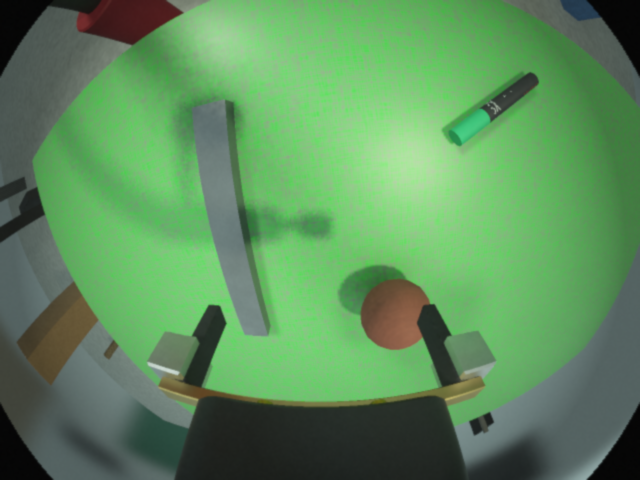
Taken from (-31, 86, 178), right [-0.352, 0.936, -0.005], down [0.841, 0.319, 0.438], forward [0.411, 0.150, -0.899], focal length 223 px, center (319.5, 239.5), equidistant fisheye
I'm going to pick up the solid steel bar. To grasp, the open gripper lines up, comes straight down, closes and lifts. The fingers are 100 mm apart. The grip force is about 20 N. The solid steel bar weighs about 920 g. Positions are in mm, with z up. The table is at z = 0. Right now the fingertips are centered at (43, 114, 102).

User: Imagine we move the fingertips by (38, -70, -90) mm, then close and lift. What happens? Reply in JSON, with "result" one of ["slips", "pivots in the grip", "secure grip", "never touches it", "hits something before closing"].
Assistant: {"result": "secure grip"}

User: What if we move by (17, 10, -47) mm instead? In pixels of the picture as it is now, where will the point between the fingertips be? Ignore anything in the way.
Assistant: (326, 289)

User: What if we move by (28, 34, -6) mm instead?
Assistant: (356, 351)

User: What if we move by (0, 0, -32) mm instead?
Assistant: (321, 280)

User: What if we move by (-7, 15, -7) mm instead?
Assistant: (353, 306)

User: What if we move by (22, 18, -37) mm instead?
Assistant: (334, 307)

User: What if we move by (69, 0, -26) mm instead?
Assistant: (289, 351)

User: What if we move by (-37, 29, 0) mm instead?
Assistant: (413, 275)

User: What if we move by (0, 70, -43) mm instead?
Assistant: (409, 295)
